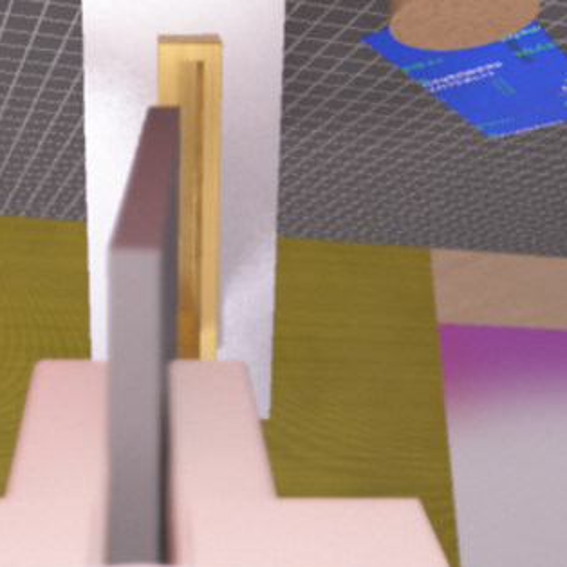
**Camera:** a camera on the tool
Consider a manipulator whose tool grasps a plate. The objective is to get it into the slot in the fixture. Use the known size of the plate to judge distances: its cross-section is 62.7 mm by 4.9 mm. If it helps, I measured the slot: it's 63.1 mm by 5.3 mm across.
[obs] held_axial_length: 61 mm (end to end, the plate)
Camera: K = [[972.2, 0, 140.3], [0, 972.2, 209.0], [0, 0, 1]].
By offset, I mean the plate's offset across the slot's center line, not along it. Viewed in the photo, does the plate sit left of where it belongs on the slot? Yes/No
Yes
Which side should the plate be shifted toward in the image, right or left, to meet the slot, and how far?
Right, 6.0 mm
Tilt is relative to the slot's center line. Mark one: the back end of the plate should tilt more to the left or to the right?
right
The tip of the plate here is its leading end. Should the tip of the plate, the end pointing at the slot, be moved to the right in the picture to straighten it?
No
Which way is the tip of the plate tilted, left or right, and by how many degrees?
Right, 4.0 degrees
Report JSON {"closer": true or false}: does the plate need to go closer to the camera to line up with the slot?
{"closer": false}
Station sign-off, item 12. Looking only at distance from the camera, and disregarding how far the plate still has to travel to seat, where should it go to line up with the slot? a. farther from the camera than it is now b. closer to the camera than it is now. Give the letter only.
a
